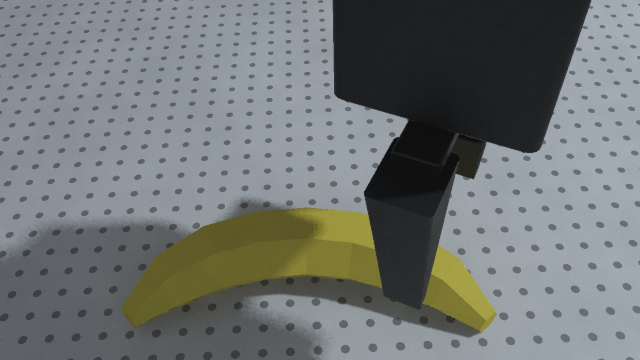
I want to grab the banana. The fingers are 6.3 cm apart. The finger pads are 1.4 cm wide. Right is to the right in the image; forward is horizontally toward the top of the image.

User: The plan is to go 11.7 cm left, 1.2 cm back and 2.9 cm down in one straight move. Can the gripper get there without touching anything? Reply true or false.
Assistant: false
